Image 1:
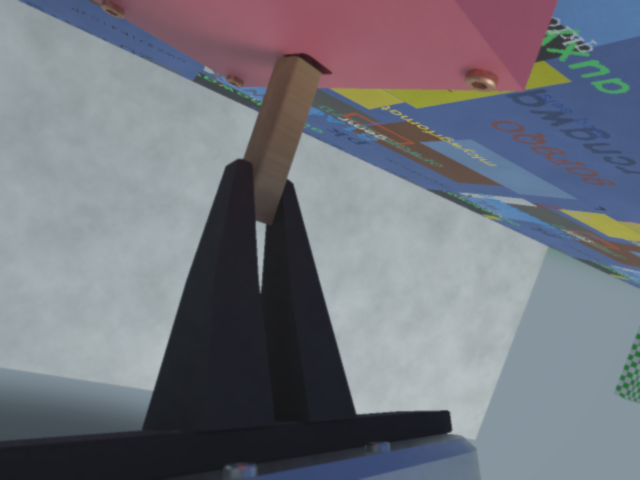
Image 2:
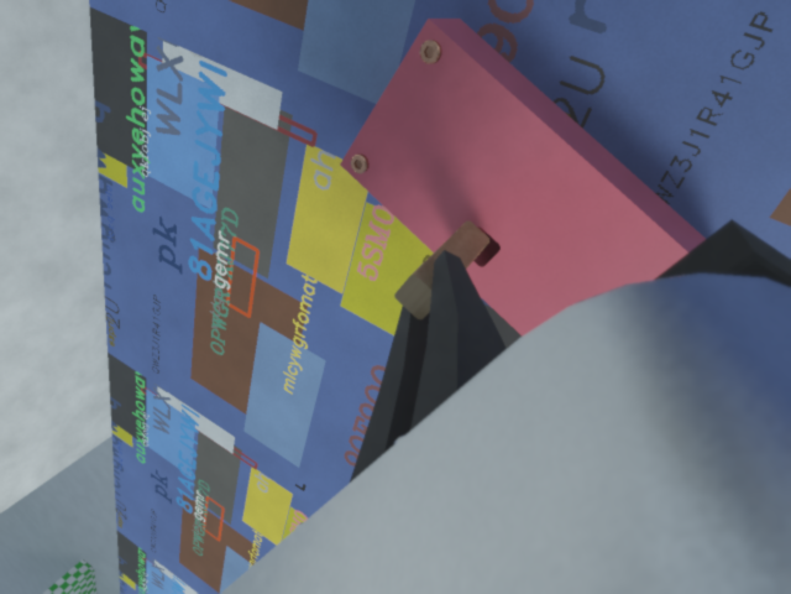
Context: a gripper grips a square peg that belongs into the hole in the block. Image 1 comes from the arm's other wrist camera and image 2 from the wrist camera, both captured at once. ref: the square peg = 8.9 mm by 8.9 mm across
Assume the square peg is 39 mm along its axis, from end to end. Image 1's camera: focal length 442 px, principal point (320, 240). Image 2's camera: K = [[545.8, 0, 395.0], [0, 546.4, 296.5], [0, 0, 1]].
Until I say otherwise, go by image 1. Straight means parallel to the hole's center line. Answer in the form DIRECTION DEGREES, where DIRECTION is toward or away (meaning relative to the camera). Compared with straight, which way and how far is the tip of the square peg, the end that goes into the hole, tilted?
away 1.6
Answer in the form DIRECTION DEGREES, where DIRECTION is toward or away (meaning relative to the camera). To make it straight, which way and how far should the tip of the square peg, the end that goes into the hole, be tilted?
toward 1.6
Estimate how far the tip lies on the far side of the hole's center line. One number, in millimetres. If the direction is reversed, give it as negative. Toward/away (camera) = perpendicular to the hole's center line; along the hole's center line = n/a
3.0
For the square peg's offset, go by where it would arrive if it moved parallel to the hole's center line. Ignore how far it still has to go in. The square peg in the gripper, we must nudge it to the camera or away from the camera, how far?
To the camera, 3.0 mm.
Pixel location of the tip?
(299, 66)
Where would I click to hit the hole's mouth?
(307, 64)
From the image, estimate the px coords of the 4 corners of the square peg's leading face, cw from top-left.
(274, 58), (297, 55), (323, 74), (300, 76)
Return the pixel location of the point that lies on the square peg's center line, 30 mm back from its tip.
(259, 184)
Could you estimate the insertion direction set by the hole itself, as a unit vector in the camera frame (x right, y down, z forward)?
[0.34, -0.94, -0.02]
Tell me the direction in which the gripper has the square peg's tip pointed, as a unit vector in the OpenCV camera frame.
[0.32, -0.95, 0.00]
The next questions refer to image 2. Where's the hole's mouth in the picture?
(480, 247)
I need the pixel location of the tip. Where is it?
(470, 239)
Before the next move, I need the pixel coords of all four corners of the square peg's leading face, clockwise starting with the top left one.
(468, 219), (491, 240), (472, 260), (449, 239)
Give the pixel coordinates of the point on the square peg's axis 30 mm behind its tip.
(430, 282)
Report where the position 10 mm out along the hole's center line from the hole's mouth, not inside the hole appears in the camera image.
(467, 259)
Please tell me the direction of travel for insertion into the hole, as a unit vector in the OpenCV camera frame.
[0.46, -0.40, 0.79]
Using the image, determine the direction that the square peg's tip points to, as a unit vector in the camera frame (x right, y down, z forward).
[0.43, -0.43, 0.79]
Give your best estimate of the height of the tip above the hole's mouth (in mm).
0.3 mm
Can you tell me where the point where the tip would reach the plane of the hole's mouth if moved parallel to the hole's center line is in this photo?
(470, 239)
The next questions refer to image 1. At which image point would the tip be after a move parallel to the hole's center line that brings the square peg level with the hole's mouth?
(299, 65)
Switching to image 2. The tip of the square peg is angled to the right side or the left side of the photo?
It is angled to the left side.
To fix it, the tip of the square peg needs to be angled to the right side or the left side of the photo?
It needs to be angled to the right side.
